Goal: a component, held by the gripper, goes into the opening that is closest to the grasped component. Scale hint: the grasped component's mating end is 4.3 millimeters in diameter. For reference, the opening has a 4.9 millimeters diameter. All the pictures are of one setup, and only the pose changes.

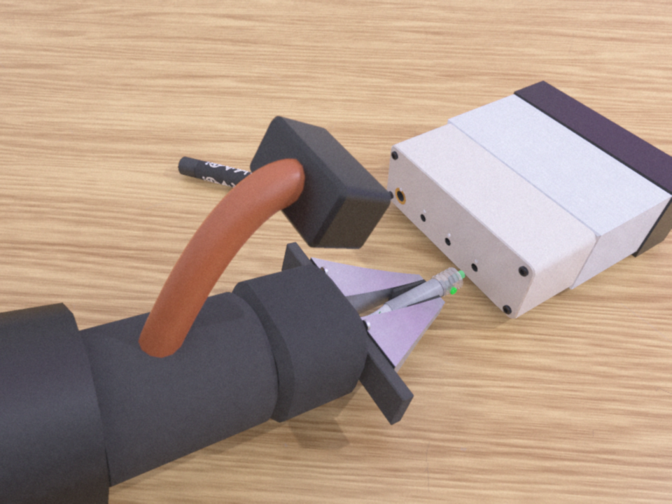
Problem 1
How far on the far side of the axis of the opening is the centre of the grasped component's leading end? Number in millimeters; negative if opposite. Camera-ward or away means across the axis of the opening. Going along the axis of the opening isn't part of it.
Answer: 0.0
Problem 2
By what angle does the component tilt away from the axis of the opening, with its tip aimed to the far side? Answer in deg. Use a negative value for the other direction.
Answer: 0
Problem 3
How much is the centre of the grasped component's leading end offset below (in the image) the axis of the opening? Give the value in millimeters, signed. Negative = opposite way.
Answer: 0.0
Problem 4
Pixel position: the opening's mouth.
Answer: (474, 267)
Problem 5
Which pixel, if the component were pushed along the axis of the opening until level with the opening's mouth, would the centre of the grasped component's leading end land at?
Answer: (474, 267)
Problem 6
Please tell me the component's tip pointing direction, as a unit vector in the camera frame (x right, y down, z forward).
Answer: [0.85, -0.39, 0.35]
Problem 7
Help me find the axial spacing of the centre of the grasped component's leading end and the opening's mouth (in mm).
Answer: 8.5 mm

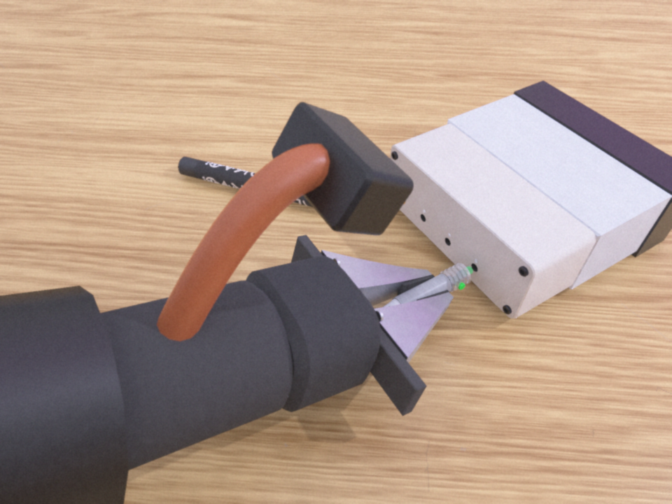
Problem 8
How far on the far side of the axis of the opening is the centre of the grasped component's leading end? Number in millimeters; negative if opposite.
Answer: 0.0
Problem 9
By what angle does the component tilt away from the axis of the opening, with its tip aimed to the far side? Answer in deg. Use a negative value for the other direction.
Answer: 0
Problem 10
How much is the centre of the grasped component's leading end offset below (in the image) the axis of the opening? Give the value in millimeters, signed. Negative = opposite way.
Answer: 0.0
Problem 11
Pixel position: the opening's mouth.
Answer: (474, 267)
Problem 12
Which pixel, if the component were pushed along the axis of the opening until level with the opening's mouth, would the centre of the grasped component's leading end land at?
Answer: (474, 267)
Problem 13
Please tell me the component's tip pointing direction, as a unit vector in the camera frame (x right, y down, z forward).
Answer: [0.85, -0.38, 0.35]
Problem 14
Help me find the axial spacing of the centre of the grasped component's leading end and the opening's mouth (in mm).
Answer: 2.9 mm

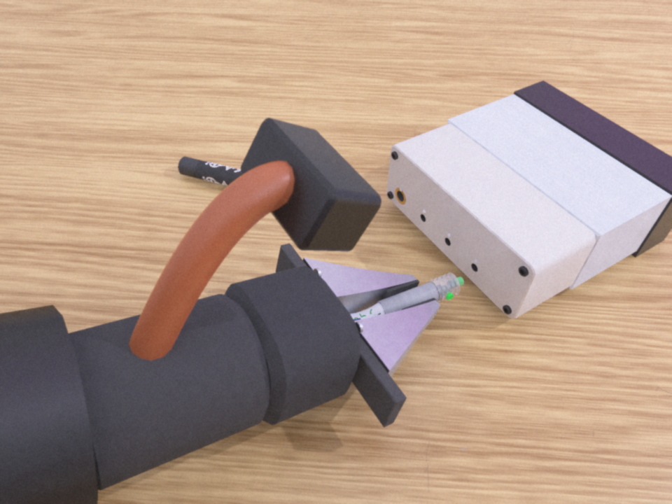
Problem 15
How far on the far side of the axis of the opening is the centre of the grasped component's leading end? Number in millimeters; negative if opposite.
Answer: -1.4
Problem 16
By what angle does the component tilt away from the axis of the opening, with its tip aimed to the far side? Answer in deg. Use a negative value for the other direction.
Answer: -3
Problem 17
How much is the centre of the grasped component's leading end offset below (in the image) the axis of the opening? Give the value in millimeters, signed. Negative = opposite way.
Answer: +2.8
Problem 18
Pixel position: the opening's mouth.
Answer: (474, 267)
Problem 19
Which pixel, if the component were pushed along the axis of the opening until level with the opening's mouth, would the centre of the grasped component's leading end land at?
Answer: (478, 271)
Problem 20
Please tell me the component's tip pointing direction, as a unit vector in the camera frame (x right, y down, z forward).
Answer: [0.91, -0.31, 0.28]
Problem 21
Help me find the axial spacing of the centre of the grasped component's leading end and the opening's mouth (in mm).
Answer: 11.7 mm

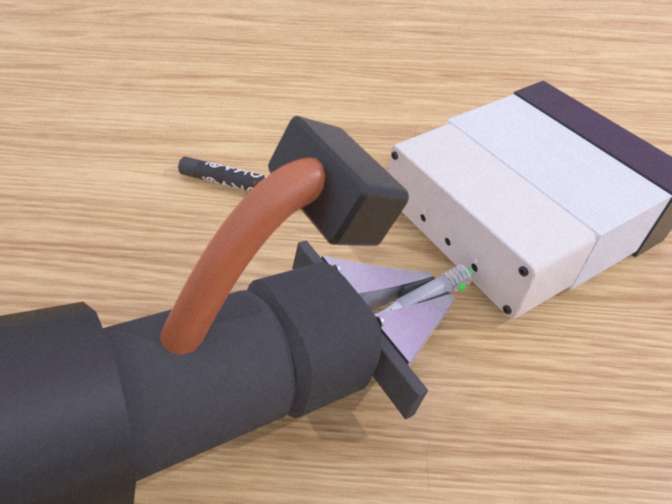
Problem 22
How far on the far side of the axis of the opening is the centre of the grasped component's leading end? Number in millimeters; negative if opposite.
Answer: +1.6
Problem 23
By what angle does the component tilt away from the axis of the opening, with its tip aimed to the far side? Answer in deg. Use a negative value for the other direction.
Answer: 0
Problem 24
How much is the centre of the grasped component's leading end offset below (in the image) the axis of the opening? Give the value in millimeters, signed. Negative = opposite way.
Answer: +0.5
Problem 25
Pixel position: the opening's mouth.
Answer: (474, 267)
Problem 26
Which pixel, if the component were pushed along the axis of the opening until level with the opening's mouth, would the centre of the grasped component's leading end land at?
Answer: (473, 269)
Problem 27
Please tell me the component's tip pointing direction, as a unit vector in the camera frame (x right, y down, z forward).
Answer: [0.85, -0.39, 0.36]
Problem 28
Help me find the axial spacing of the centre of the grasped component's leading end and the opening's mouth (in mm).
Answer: 2.0 mm

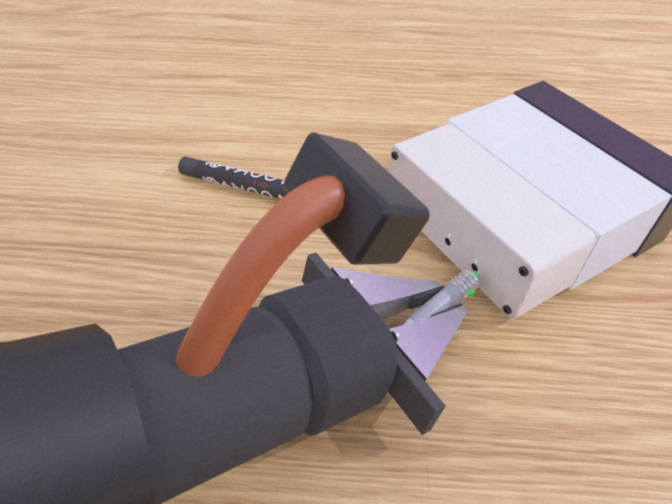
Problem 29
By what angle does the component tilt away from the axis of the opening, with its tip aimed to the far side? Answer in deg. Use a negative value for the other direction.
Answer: +1
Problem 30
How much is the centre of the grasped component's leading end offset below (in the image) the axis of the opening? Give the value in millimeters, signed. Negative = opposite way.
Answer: +3.5
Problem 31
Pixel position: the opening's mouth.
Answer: (474, 267)
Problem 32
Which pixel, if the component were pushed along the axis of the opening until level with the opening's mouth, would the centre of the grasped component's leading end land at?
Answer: (477, 273)
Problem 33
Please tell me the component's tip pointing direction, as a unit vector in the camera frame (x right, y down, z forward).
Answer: [0.76, -0.52, 0.38]
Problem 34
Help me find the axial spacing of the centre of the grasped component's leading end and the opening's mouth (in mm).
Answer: 0.9 mm

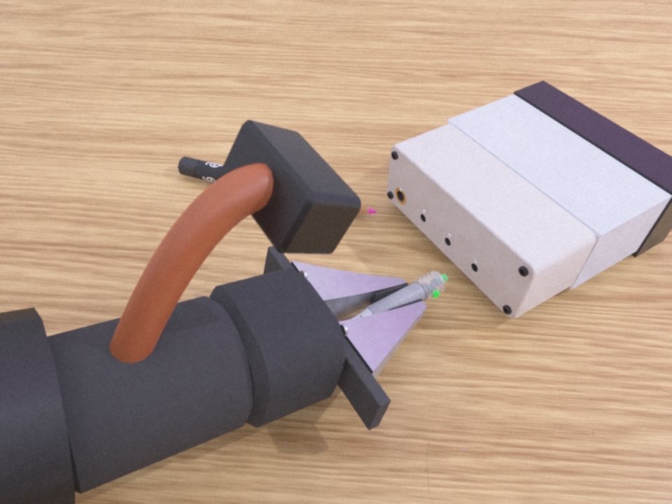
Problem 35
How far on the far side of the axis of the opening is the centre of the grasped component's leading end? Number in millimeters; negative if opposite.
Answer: +1.6
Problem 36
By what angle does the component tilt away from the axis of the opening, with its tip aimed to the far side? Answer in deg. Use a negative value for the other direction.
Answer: 0
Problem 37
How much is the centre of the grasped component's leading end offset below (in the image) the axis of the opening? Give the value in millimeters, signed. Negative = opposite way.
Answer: -2.6
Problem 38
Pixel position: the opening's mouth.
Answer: (474, 267)
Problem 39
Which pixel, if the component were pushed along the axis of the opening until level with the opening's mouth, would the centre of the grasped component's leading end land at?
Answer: (470, 264)
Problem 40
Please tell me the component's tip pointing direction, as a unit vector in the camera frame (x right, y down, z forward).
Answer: [0.85, -0.39, 0.35]
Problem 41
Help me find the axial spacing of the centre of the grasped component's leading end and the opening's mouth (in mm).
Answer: 17.5 mm

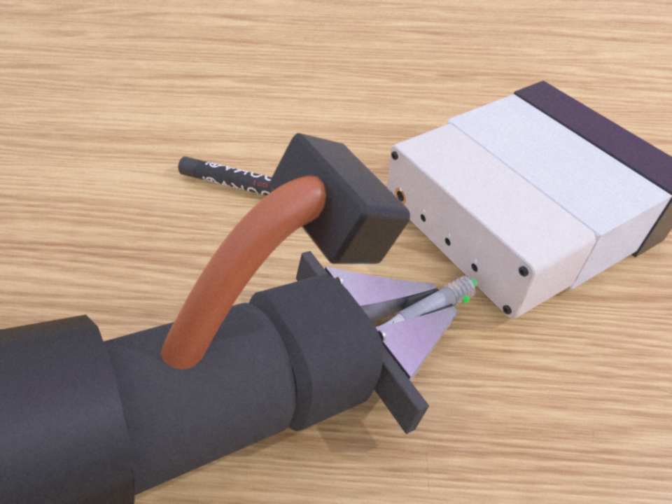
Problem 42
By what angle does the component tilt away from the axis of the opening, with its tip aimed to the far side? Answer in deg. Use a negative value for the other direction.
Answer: -1
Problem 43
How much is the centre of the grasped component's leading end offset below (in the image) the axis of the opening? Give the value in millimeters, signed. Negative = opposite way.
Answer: +6.9
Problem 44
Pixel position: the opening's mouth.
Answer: (474, 267)
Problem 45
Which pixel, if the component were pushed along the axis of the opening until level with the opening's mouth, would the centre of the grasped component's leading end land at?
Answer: (479, 279)
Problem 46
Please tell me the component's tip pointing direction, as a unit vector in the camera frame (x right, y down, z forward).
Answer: [0.85, -0.40, 0.33]
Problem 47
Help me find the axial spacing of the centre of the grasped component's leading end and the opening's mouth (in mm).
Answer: 3.4 mm

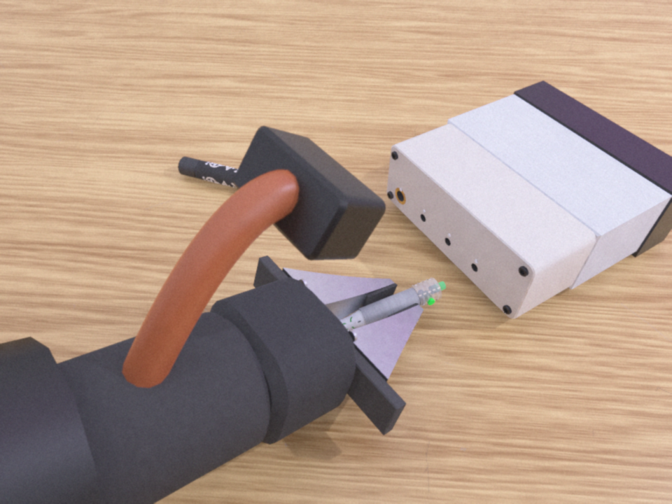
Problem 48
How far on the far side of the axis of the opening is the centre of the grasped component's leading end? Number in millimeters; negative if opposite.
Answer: +1.2
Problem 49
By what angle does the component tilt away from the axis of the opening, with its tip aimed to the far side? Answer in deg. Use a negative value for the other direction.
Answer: -7
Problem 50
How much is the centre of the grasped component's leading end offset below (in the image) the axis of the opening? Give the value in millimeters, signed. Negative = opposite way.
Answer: +0.6
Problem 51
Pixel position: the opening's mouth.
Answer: (474, 267)
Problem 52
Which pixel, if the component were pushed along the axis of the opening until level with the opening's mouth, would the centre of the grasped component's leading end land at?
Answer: (473, 269)
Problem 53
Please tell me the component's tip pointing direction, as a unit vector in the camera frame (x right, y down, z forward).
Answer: [0.91, -0.34, 0.23]
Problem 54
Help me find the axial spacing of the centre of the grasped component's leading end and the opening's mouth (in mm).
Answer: 20.7 mm
